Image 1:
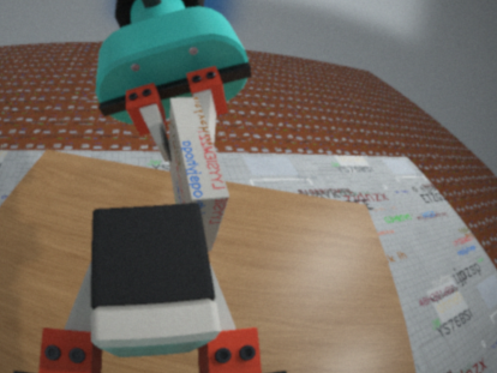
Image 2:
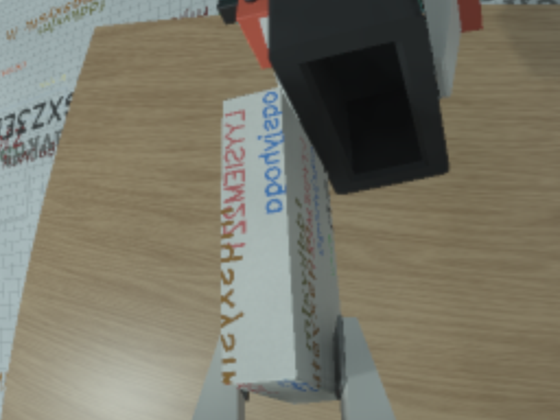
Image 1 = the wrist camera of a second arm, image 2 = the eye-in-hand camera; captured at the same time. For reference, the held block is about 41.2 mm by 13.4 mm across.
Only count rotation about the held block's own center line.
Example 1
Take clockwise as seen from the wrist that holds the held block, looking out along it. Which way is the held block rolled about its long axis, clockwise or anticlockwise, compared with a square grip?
Anticlockwise
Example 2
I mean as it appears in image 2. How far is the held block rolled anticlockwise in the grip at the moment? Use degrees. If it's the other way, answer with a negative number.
17.3
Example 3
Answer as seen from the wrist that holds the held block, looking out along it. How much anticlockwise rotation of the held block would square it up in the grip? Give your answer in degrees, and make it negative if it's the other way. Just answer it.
-17.3
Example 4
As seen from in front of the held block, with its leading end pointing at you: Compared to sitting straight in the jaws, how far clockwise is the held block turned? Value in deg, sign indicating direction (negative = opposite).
17.3
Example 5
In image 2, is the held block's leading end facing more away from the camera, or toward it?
Away
